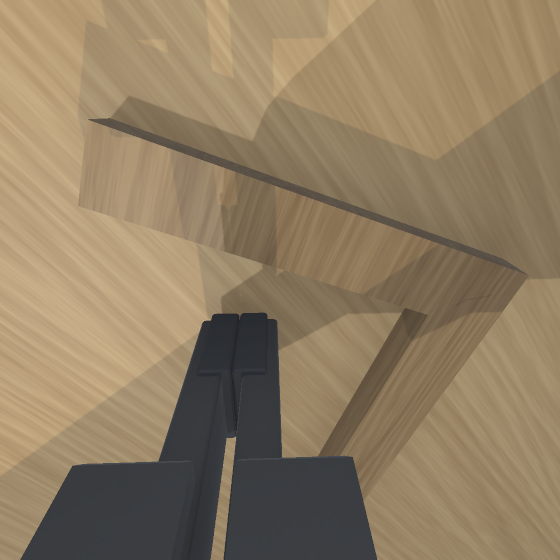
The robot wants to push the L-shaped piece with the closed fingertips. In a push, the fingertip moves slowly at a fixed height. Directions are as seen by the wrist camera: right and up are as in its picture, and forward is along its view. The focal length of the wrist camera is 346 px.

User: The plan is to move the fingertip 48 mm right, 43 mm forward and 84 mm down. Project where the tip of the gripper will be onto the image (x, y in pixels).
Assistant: (365, 523)

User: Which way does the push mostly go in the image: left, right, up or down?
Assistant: down

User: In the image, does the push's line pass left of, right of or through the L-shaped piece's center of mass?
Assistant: Left of it

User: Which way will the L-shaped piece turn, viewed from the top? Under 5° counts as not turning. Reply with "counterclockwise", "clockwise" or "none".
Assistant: counterclockwise

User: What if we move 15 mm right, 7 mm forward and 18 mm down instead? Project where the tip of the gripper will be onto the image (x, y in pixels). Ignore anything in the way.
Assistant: (289, 396)
